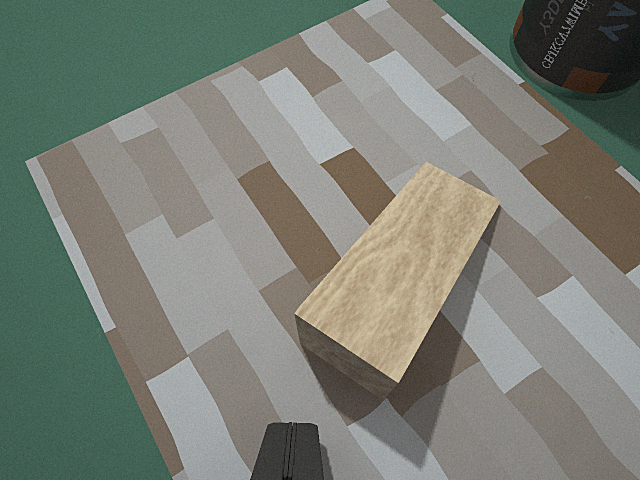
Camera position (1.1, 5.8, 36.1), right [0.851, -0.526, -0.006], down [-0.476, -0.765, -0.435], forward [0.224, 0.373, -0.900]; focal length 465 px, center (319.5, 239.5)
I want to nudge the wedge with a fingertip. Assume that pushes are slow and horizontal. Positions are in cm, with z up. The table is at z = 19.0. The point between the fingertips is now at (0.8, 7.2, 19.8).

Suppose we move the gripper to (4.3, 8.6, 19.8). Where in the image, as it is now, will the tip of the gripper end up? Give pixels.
(357, 336)

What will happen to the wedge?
It slides along with almost no turn.
